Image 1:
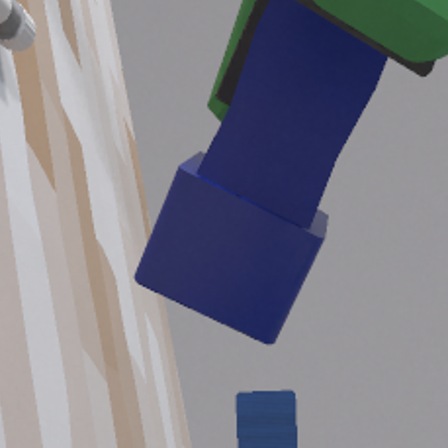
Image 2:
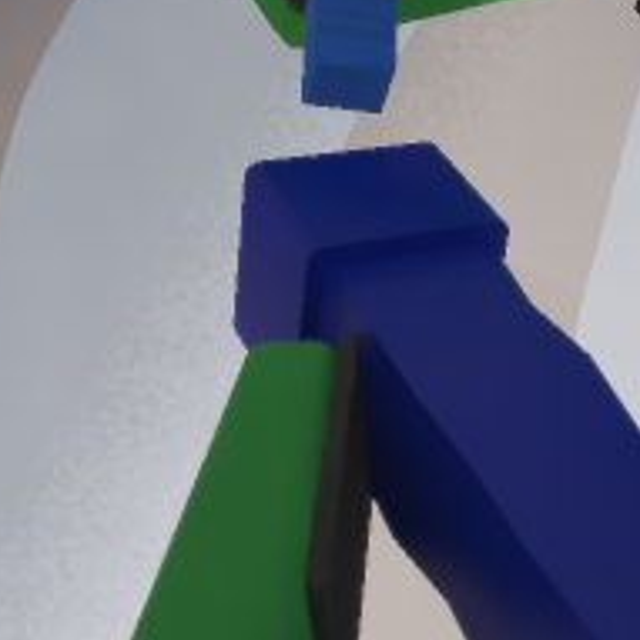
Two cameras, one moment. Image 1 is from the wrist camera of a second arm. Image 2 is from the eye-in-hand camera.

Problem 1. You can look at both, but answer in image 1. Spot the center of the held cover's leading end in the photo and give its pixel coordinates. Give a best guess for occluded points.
[213, 296]

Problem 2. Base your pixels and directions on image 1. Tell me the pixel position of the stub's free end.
[265, 391]

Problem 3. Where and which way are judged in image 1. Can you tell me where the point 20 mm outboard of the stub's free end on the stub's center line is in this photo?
[258, 215]

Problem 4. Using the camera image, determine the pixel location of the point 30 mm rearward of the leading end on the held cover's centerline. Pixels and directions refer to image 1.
[327, 39]

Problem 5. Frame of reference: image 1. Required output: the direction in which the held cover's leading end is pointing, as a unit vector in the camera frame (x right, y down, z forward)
[-0.43, 0.82, 0.36]

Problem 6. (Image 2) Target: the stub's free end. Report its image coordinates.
[348, 89]

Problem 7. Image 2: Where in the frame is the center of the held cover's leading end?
[334, 236]

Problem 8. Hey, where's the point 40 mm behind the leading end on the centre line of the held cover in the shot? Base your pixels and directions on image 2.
[575, 557]

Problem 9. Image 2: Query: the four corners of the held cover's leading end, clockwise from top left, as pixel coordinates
[243, 160], [438, 138], [414, 303], [230, 335]

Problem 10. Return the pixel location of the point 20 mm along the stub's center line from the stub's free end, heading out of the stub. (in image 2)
[341, 301]

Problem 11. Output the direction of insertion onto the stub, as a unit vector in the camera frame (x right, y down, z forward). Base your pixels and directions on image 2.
[-0.06, -0.86, 0.51]

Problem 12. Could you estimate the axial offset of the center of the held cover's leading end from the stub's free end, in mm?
11 mm

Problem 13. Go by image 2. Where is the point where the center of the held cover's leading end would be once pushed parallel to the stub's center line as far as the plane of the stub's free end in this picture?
[338, 126]

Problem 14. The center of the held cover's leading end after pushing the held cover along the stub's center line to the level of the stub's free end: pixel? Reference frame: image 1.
[216, 392]

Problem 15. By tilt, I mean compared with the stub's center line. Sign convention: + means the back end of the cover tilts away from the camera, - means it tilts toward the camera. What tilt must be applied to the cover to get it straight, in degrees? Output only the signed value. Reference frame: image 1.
+23

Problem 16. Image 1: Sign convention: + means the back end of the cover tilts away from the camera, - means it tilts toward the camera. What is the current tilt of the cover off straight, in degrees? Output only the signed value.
-23

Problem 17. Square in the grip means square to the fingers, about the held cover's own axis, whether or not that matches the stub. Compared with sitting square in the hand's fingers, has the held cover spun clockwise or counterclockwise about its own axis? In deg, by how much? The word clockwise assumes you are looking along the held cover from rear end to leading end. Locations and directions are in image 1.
clockwise, 12°
